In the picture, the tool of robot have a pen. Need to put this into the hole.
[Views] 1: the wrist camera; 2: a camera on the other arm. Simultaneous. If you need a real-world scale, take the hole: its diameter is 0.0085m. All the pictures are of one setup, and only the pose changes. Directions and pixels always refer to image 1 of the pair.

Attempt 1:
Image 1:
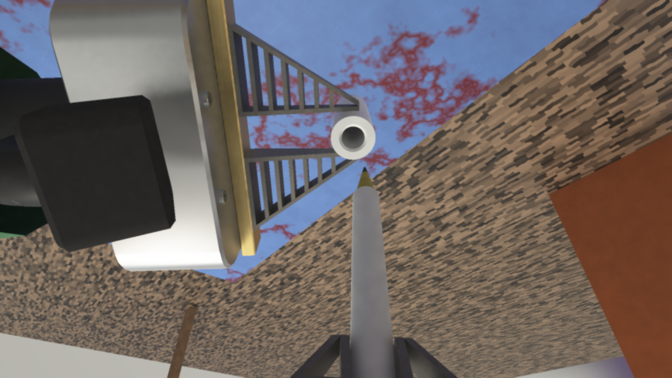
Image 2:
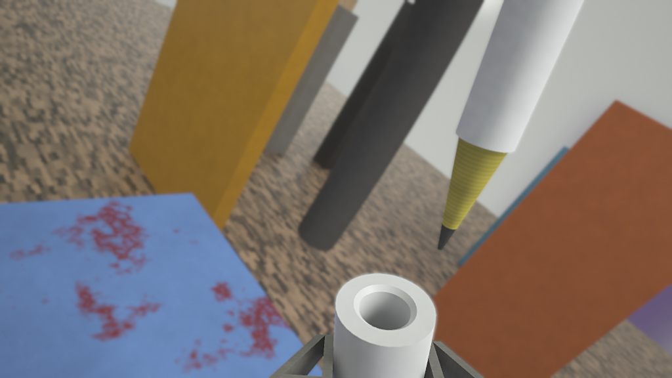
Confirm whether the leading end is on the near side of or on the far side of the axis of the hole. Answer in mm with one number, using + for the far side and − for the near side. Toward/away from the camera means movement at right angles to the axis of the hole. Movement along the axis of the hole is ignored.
8.5
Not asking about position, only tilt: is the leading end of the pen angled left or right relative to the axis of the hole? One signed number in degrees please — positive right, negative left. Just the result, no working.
2.6
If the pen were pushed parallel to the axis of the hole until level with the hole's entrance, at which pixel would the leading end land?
(363, 159)

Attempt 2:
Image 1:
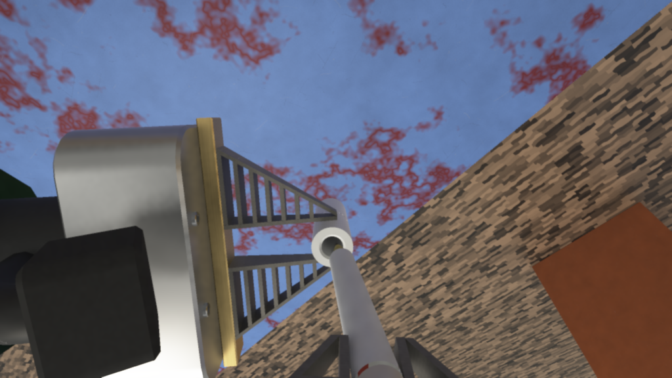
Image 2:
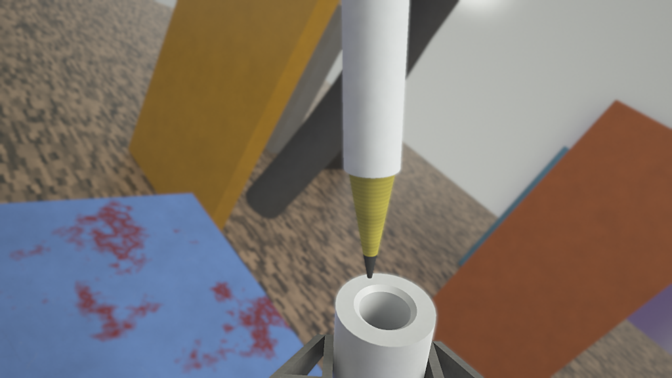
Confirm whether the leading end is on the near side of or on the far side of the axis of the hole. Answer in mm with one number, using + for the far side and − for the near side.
-2.7
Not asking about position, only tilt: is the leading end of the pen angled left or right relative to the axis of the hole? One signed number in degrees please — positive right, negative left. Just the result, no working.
-3.2
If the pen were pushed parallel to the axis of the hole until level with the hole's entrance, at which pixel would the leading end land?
(336, 240)
